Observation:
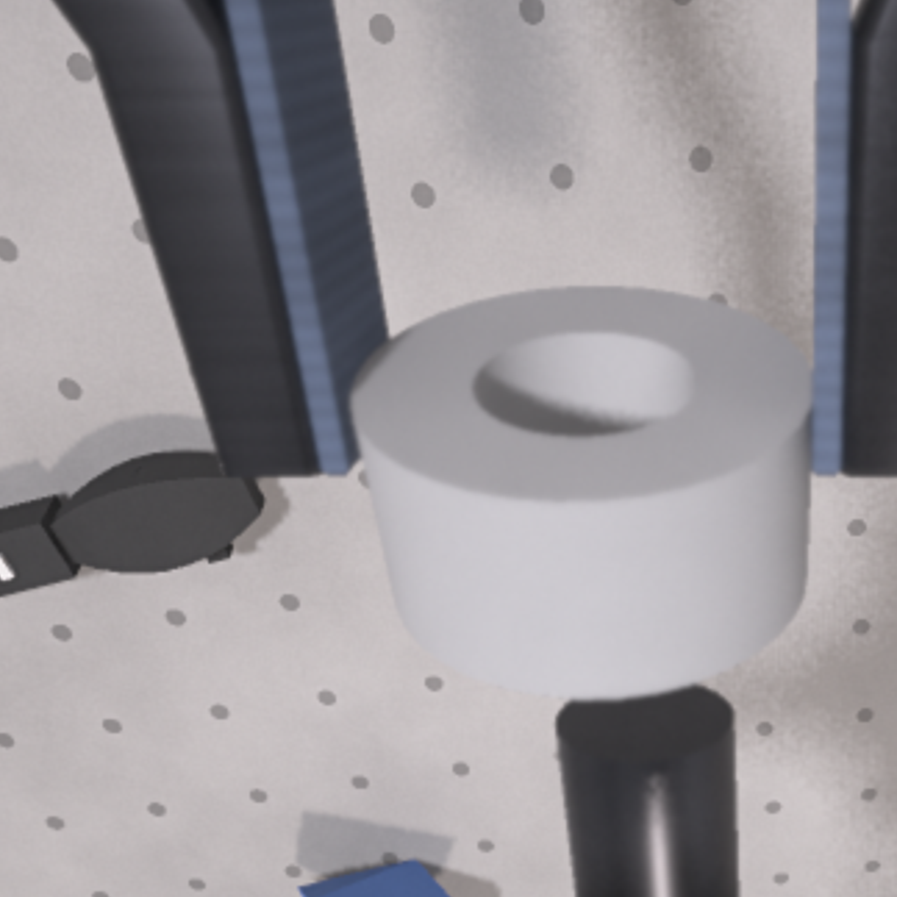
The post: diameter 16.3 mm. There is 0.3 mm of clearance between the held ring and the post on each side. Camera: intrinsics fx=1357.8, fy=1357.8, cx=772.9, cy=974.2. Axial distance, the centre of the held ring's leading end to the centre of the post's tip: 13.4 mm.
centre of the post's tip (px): [645, 717]
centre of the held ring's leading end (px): [602, 574]
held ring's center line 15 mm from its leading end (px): [587, 402]
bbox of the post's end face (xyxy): [554, 678, 734, 761]
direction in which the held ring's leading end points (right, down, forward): [-0.02, 0.66, 0.75]
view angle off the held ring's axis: 58 degrees
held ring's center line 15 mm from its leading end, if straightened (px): [586, 388]
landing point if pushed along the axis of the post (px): [615, 717]
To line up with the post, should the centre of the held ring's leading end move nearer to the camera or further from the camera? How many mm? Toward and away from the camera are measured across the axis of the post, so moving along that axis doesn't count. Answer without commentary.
0 mm
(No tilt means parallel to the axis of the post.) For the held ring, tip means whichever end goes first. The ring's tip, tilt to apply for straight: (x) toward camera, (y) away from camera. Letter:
x
